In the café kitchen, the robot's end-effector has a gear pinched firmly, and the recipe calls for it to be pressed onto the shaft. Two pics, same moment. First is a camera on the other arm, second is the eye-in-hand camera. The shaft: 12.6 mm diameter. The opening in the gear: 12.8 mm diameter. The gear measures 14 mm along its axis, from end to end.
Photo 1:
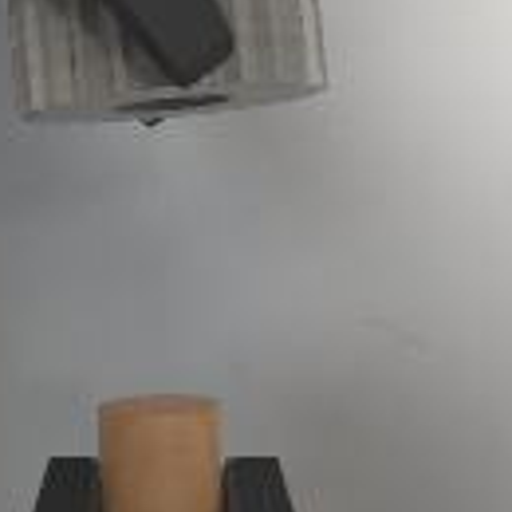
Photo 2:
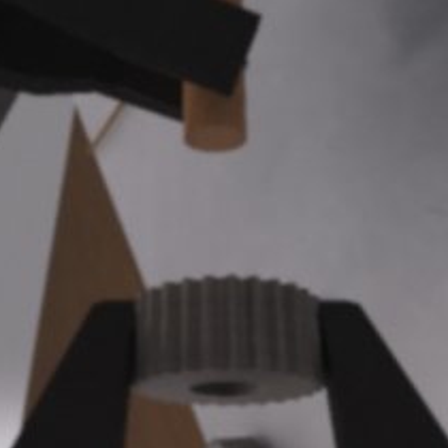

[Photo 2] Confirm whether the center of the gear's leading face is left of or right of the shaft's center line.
right

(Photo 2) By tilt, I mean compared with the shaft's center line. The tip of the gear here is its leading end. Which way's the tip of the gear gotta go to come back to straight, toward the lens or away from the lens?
Toward

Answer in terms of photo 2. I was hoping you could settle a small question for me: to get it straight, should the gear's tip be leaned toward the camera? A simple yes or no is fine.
Yes

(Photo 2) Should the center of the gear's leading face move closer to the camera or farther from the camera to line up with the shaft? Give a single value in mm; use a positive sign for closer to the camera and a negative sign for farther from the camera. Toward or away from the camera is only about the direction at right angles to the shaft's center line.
2.7

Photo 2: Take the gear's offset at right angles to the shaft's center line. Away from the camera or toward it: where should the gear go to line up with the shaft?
Toward it
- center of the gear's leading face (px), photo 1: (173, 104)
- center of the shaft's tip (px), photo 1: (158, 404)
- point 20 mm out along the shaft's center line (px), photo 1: (152, 209)
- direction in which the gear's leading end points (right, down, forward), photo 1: [0.10, 1.00, 0.01]
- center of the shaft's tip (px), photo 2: (215, 139)
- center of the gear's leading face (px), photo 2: (225, 304)
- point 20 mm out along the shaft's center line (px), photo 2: (216, 239)
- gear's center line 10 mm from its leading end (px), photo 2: (226, 362)
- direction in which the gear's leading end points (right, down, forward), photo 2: [0.00, -0.84, 0.55]
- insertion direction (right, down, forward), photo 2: [0.00, -0.87, 0.49]
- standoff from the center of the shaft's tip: 30.9 mm
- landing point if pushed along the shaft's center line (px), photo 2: (223, 145)
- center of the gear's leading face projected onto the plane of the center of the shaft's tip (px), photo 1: (182, 400)
